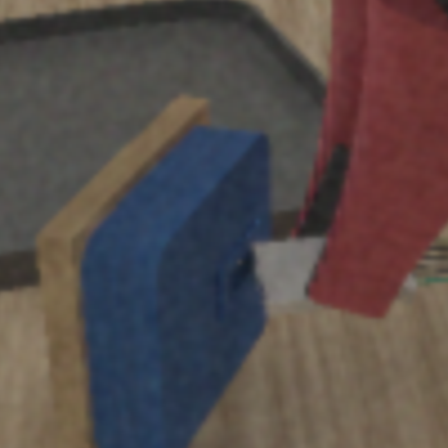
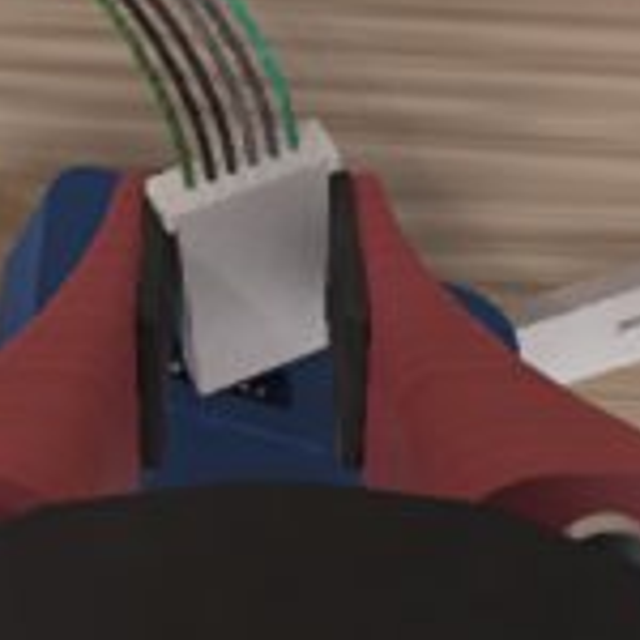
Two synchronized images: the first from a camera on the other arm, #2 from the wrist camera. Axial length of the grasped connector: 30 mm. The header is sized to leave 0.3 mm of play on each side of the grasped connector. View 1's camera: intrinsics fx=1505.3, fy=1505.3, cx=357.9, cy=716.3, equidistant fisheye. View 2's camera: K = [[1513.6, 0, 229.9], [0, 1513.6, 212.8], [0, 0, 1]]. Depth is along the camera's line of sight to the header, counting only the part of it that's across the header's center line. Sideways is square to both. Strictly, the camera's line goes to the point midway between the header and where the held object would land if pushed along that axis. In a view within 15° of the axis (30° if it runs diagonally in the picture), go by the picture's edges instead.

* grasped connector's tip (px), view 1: x=258, y=280
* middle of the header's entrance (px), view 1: x=243, y=270
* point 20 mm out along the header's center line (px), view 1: x=341, y=285
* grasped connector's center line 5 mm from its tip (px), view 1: x=283, y=277
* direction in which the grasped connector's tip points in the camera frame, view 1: [-0.97, 0.17, -0.18]
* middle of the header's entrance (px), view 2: x=225, y=372
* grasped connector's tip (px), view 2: x=259, y=354
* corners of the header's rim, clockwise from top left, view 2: x=158, y=332, x=291, y=371, x=291, y=412, x=155, y=372
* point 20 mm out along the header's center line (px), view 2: x=317, y=266
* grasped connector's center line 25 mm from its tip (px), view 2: x=245, y=200
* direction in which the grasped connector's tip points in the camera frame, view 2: [0.07, 0.63, 0.77]
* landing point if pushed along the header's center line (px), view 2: x=243, y=372
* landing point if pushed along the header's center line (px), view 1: x=239, y=277

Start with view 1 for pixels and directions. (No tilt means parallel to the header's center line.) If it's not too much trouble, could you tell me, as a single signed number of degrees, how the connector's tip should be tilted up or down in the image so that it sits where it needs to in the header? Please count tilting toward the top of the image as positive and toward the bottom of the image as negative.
+16°

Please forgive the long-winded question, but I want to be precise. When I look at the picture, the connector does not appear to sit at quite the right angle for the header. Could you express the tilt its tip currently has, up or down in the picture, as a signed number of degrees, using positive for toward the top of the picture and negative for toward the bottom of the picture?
-16°

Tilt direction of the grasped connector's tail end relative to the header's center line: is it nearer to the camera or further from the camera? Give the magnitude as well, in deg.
further, 26°

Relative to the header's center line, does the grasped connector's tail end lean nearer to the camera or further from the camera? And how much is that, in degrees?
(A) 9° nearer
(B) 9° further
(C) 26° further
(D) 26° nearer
C

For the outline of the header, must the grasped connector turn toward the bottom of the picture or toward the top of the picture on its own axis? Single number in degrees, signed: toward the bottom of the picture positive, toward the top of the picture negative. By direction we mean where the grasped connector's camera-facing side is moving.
-25

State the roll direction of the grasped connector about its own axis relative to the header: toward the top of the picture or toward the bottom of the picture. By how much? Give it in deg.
down, 25°

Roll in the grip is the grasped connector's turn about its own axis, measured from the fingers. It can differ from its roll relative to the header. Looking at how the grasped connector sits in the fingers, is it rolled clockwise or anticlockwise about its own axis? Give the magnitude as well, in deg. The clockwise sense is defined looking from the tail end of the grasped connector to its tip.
anticlockwise, 23°

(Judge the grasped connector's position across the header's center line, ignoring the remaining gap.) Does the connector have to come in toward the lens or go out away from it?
out

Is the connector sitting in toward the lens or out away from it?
in

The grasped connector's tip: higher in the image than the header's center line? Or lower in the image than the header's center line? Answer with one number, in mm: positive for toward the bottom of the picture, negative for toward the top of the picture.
+2

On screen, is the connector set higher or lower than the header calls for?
lower

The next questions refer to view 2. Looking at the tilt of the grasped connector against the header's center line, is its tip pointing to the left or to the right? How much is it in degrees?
right, 24°

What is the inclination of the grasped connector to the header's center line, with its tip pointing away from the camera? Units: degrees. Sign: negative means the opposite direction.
+18
